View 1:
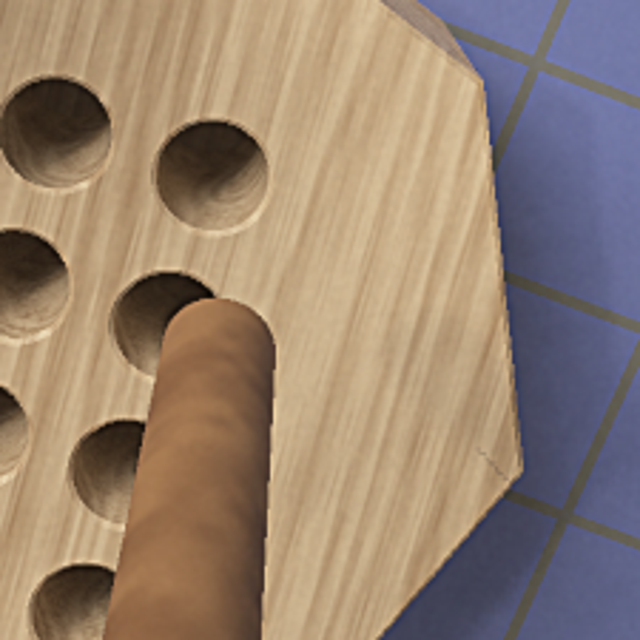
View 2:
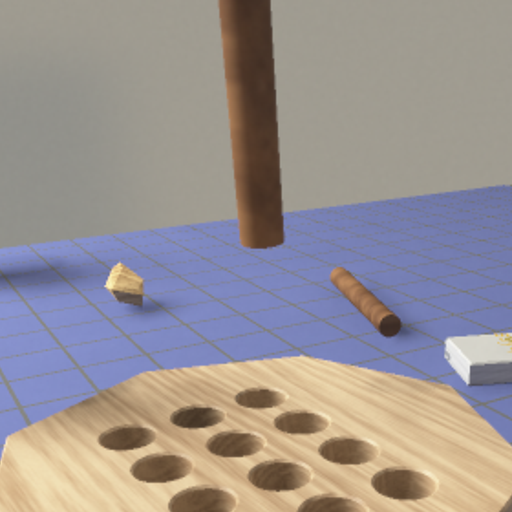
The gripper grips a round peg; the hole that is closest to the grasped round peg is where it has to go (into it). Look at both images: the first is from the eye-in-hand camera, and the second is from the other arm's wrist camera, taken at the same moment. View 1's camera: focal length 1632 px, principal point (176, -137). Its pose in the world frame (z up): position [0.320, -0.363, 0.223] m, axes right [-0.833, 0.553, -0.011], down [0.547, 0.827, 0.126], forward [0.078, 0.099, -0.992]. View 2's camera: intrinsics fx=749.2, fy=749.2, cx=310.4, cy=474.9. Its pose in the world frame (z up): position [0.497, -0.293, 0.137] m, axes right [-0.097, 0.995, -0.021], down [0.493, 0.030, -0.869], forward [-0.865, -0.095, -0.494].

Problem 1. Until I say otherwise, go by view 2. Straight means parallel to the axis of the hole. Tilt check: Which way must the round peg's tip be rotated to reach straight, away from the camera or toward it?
The tip must be rotated 4.5° toward the camera.
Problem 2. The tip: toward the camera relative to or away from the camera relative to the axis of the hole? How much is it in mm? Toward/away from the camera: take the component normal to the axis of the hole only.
Toward, 1.7 mm
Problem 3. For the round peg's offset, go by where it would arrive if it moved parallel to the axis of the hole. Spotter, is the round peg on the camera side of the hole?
Yes
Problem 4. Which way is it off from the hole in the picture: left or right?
Right
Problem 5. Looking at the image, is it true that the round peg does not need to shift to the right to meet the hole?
Yes
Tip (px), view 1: (218, 351)
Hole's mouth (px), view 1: (212, 177)
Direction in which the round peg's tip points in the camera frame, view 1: [0.08, -0.16, 0.98]
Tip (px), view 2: (262, 241)
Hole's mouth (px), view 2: (261, 397)
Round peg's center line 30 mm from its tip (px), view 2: (249, 69)
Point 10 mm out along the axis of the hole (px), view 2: (259, 354)
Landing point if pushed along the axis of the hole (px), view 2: (270, 400)
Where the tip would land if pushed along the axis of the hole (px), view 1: (213, 203)
